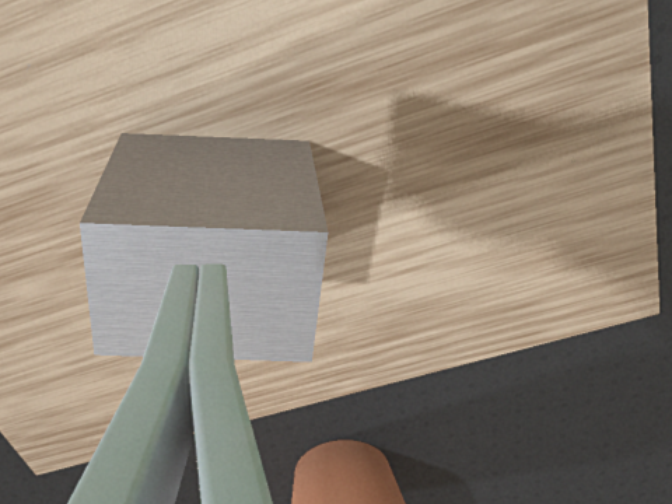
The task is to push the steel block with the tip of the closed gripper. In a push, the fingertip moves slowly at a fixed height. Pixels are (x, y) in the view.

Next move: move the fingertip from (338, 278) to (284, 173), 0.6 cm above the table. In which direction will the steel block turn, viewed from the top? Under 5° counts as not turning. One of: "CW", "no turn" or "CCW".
CCW
